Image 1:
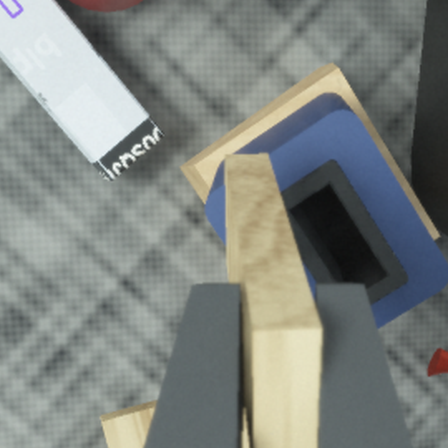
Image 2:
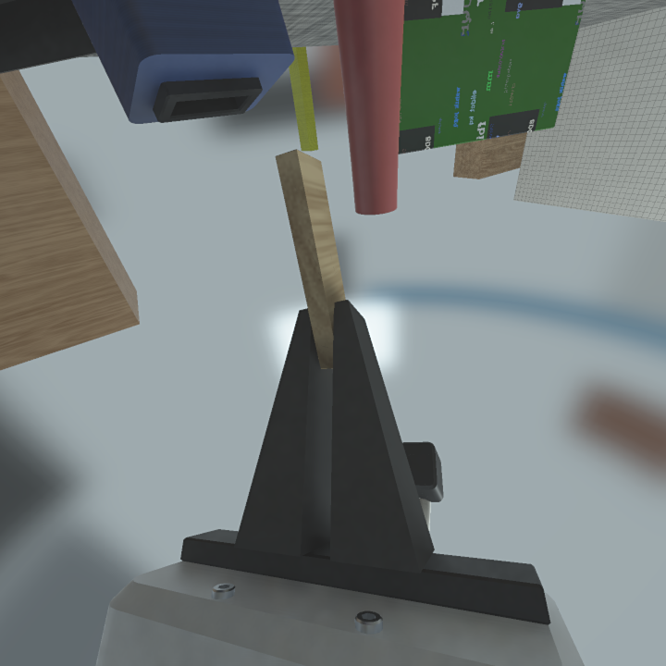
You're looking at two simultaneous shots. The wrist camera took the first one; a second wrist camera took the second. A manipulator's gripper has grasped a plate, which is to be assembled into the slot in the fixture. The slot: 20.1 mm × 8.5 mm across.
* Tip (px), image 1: [246, 210]
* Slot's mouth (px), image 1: [339, 243]
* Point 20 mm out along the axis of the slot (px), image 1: [347, 271]
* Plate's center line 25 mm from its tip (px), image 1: [258, 269]
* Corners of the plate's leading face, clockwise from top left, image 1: [224, 154], [267, 153], [267, 263], [226, 264]
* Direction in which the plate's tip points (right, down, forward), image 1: [-0.09, -0.47, 0.88]
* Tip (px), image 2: [299, 158]
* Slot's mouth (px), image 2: [211, 106]
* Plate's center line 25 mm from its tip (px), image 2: [316, 244]
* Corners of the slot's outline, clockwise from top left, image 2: [178, 102], [250, 96], [239, 110], [171, 117]
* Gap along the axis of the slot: 18.0 mm
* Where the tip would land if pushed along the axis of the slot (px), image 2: [277, 87]
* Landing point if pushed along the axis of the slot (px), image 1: [249, 190]
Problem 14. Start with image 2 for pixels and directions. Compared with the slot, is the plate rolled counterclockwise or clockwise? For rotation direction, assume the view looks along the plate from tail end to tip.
Clockwise
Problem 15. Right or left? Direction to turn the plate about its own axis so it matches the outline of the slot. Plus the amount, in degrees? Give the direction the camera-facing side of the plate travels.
33° left
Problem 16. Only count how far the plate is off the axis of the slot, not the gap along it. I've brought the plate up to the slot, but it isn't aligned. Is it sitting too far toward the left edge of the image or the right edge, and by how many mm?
The right edge, 18.6 mm
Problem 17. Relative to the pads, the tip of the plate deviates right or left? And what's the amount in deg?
5° right
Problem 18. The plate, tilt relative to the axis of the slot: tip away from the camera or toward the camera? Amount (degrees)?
5° away
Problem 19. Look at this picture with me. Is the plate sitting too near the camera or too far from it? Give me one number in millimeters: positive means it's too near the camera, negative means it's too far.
-1.6 mm
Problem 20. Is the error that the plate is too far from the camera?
Yes
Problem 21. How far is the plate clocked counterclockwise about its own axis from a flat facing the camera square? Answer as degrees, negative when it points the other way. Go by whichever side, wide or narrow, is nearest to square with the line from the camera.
22
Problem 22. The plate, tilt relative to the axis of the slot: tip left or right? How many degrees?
8° right
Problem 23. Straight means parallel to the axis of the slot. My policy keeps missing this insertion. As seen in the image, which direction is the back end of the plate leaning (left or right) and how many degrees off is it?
Left, 8 degrees
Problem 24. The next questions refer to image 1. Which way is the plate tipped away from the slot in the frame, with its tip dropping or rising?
rising
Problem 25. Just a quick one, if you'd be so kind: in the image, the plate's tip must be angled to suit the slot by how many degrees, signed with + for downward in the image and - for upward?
+7°
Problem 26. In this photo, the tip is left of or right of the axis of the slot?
Left
